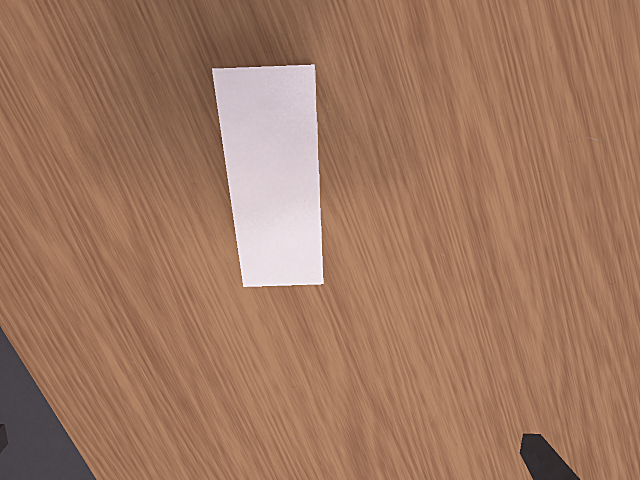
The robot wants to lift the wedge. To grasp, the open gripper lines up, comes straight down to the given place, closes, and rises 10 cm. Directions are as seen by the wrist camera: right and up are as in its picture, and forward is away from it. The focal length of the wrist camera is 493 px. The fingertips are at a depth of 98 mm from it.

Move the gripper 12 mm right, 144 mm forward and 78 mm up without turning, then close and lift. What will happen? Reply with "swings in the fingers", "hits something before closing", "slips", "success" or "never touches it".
success

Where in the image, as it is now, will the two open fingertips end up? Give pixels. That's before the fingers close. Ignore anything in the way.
(217, 158) and (425, 162)

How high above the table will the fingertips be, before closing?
12 mm
